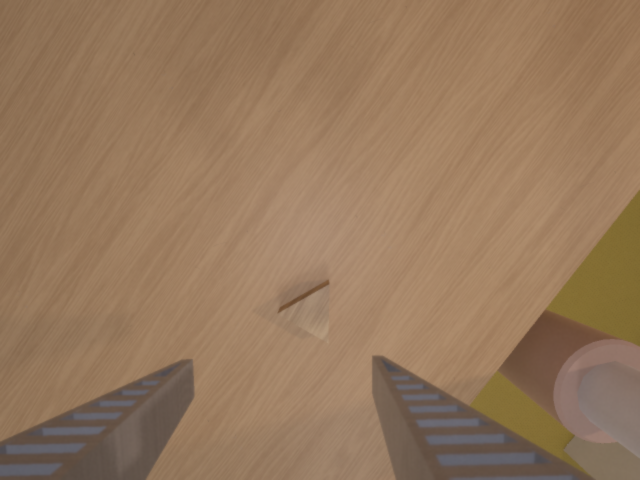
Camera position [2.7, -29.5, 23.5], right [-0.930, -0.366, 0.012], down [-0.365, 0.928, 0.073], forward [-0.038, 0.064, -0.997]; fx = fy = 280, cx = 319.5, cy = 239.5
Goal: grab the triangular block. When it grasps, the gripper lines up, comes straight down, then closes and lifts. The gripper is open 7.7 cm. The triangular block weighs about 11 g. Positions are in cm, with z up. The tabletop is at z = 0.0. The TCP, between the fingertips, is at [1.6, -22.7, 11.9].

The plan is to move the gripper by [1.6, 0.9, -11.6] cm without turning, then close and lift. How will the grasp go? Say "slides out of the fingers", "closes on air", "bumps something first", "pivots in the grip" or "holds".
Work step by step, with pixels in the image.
Open fingertips: [232, 303] and [323, 302]
Their height above the table: 0.3 cm
Way in: a finger hits the triangular block at [323, 297].
Answer: bumps something first

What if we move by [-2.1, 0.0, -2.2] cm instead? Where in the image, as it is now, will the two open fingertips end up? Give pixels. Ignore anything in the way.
[251, 368] and [401, 365]

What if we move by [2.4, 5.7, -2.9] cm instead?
[139, 426] and [281, 423]

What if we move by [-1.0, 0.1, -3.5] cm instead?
[237, 350] and [374, 347]

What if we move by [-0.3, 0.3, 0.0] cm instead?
[198, 386] and [376, 383]

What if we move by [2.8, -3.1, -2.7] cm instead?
[186, 275] and [335, 273]

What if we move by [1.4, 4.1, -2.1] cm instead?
[158, 416] and [308, 413]

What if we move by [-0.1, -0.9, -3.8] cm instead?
[230, 326] and [366, 324]
